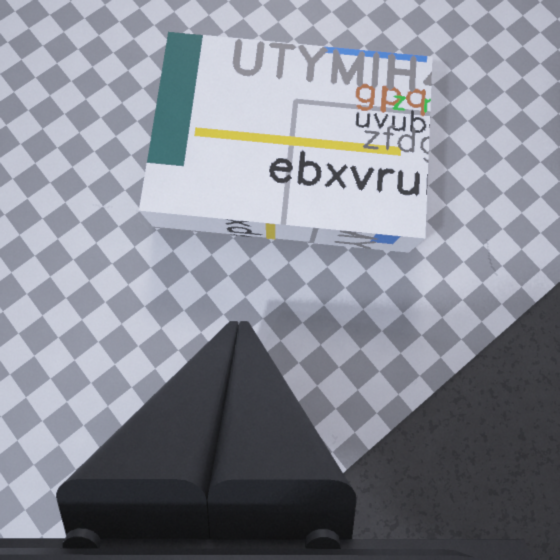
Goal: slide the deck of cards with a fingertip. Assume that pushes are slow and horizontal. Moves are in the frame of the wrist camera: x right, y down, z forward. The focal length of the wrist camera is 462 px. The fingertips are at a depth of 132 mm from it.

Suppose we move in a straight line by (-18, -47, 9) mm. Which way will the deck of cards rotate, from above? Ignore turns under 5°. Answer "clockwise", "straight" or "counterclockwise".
clockwise

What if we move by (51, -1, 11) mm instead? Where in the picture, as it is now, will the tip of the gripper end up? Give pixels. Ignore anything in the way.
(406, 334)
